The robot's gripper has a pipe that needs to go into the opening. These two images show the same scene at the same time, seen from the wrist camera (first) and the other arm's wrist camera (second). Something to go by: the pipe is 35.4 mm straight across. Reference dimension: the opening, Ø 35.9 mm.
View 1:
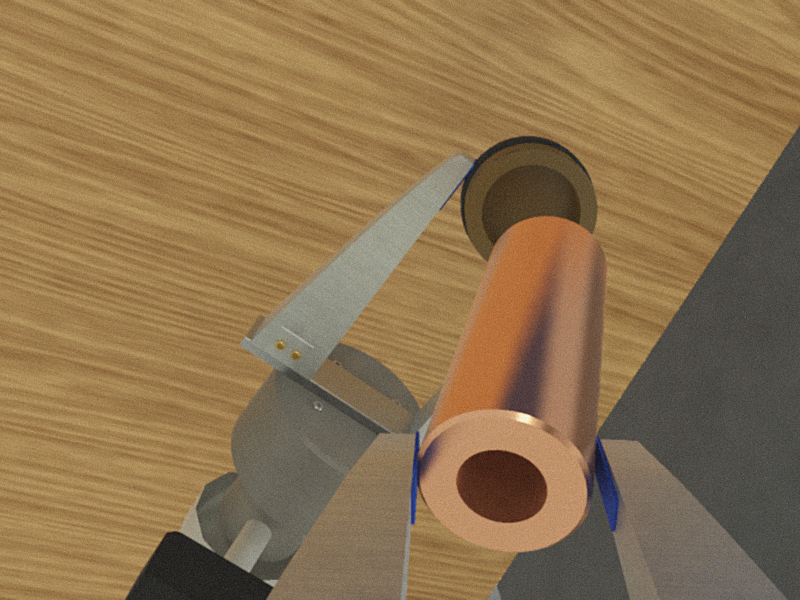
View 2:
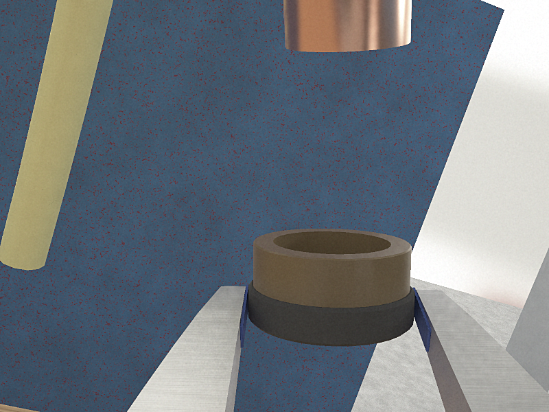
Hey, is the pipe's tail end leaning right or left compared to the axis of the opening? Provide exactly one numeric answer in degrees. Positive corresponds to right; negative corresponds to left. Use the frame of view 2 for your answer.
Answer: -2
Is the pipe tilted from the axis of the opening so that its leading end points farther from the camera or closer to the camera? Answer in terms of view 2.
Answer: farther
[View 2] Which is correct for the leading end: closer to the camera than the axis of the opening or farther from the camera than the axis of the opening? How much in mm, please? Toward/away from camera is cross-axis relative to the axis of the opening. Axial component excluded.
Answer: closer, 4 mm
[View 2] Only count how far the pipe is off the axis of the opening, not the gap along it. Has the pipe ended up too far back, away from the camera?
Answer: No
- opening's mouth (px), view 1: (531, 214)
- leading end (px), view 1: (547, 271)
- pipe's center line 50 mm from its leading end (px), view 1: (529, 354)
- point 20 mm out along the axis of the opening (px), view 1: (536, 226)
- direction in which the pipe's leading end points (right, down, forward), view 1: [0.24, -0.45, 0.86]
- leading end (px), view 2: (347, 43)
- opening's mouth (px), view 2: (331, 241)
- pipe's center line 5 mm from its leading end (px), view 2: (346, 25)
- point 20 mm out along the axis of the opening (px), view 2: (333, 176)
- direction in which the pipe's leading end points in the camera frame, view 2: [0.06, 0.93, 0.37]
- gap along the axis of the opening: 58 mm
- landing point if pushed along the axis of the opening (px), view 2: (341, 244)
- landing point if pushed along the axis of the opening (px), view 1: (529, 227)
